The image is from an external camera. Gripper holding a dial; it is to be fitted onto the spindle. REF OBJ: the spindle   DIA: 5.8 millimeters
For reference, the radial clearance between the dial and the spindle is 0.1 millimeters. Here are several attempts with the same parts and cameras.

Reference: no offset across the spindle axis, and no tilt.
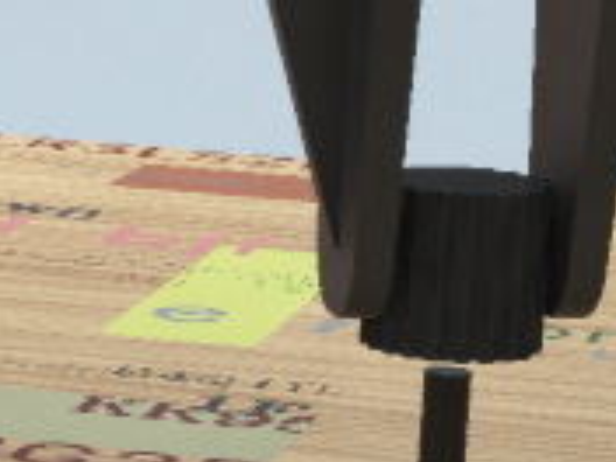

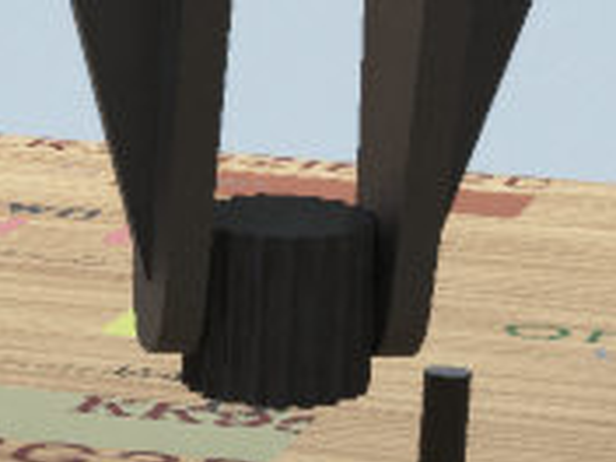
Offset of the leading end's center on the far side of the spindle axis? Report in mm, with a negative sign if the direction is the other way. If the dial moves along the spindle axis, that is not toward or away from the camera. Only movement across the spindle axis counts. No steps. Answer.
-17
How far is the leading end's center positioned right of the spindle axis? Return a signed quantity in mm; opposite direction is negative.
-20
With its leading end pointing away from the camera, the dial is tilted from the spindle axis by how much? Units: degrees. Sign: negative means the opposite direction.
4
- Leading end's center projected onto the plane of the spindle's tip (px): (274, 390)
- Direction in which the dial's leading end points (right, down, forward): [-0.02, 0.92, 0.39]

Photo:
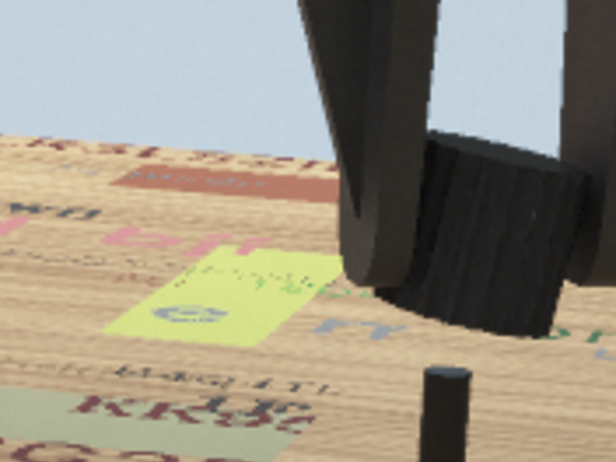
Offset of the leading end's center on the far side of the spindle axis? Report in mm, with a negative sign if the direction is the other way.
2
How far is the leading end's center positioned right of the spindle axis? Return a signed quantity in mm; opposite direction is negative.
1
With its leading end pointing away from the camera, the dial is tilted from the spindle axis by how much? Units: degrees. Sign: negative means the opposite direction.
-2
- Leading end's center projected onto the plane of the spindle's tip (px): (456, 367)
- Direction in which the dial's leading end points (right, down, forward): [-0.22, 0.93, 0.30]

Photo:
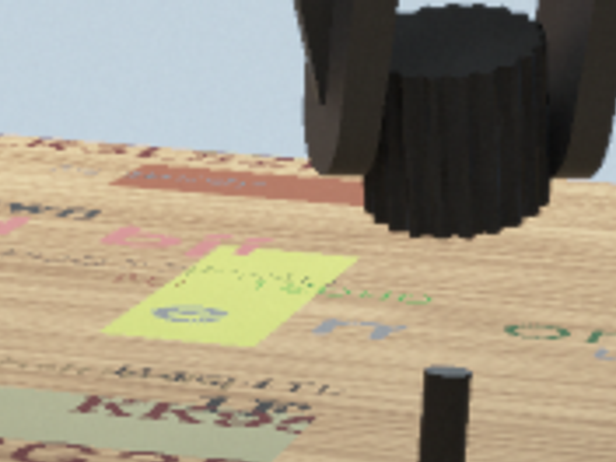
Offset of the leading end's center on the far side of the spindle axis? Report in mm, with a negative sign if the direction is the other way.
-4
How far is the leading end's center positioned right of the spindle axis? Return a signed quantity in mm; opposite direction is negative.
0
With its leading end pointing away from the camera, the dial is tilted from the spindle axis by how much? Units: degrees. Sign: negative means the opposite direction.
16
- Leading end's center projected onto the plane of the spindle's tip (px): (444, 376)
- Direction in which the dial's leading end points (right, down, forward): [0.11, 0.82, 0.57]

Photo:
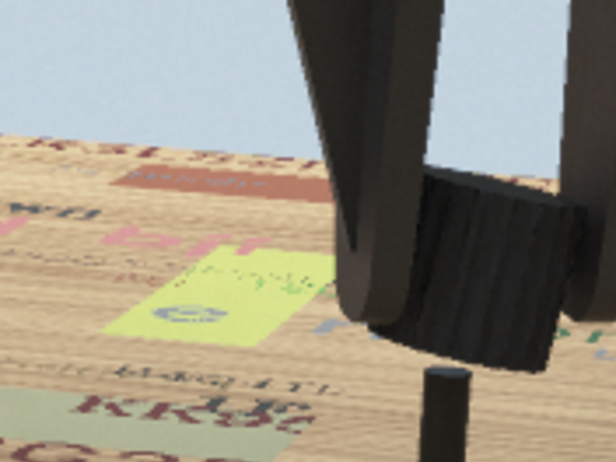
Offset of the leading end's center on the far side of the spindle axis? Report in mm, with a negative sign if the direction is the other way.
-2
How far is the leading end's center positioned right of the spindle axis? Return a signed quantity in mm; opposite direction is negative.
1
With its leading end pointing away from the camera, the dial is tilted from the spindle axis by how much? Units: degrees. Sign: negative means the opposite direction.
-4
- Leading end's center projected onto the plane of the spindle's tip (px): (454, 375)
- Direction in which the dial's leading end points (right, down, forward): [-0.22, 0.93, 0.28]
